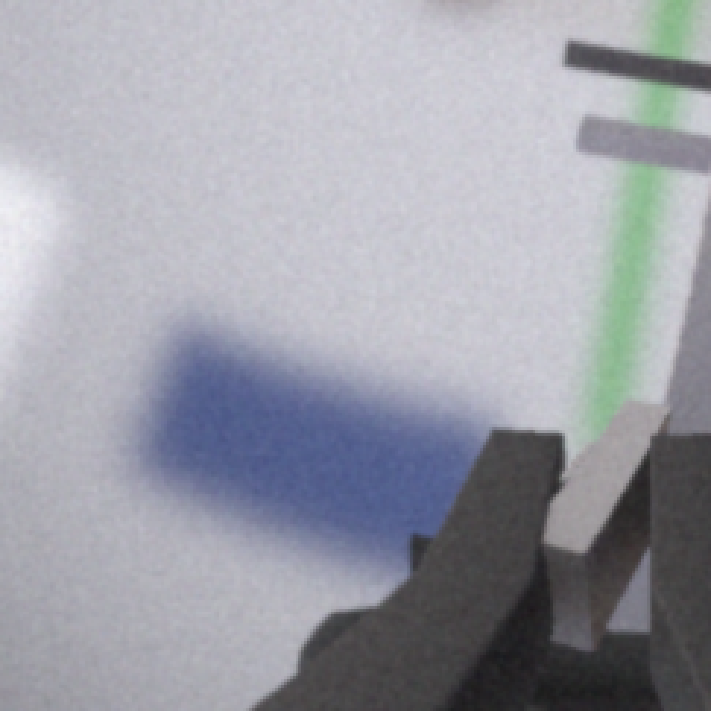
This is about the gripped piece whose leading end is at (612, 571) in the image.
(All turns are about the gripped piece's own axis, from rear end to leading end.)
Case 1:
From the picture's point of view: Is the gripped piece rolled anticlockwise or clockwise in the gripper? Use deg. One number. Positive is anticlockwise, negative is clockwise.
-17.8
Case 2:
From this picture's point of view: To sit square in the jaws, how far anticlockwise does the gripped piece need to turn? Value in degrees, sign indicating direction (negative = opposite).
17.8
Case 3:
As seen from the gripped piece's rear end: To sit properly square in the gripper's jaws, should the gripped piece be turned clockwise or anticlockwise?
anticlockwise
